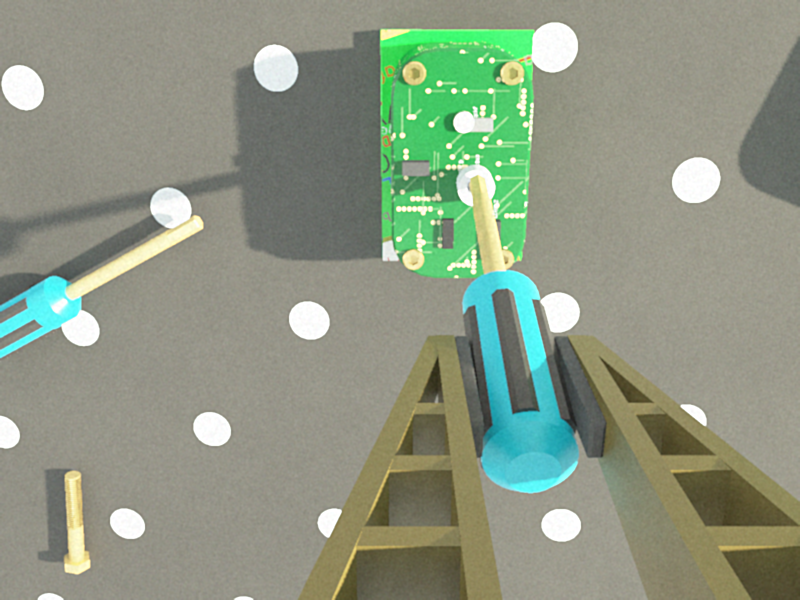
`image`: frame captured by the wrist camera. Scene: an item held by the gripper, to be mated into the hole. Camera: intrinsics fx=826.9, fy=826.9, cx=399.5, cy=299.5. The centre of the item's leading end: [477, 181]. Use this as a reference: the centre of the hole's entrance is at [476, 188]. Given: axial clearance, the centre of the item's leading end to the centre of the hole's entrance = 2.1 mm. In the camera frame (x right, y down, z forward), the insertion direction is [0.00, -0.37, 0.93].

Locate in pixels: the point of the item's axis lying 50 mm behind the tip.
[500, 300]
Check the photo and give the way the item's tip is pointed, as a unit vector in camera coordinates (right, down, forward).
[-0.01, -0.56, 0.83]
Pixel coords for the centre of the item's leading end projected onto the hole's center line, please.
[477, 190]
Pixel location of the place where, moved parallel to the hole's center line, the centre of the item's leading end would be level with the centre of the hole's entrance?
[476, 179]
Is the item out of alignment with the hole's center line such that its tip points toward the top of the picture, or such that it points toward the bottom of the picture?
Up
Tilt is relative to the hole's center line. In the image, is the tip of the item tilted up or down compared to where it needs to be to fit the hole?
up
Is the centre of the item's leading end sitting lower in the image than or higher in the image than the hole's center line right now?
Higher
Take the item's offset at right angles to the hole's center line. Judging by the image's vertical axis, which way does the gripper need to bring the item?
Down
